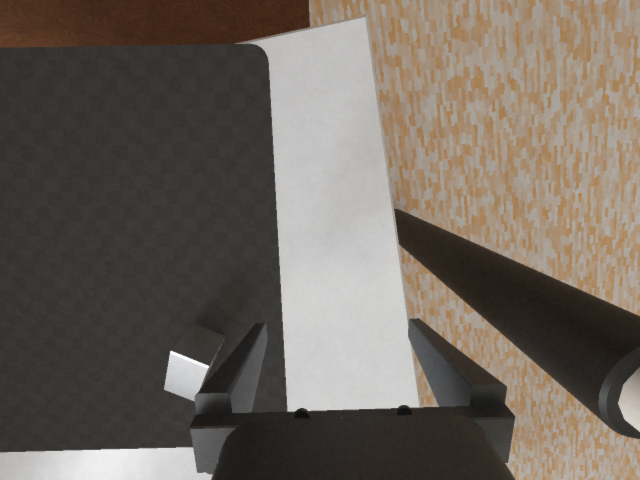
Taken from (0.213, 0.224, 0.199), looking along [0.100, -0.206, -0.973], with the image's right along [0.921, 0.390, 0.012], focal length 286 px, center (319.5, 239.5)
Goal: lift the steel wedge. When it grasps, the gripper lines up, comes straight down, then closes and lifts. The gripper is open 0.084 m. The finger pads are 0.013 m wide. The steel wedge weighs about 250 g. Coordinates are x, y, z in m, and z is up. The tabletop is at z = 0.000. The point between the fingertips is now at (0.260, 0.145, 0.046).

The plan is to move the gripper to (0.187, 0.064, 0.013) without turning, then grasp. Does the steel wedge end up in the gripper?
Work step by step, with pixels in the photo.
Open fingertips: (143, 365) and (256, 362)
Their height above the table: 0.013 m
Way in: clear.
The fingers overlap it by 0.018 m from their tips.
Width at the pads: 0.034 m
Once gripped, the pads press on it about 10° from head-on.
Weight: about 250 g
Center of mass: (192, 363), 0.002 m horizontally from the middle of where it's gripped
The pads can hold that.
Answer: Yes

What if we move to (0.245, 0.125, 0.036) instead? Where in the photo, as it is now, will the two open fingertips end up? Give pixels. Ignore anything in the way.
(235, 342) and (367, 338)

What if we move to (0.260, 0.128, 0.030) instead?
(261, 341) and (388, 337)

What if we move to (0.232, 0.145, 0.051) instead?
(218, 319) and (366, 315)

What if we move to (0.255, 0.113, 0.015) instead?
(251, 343) and (368, 340)
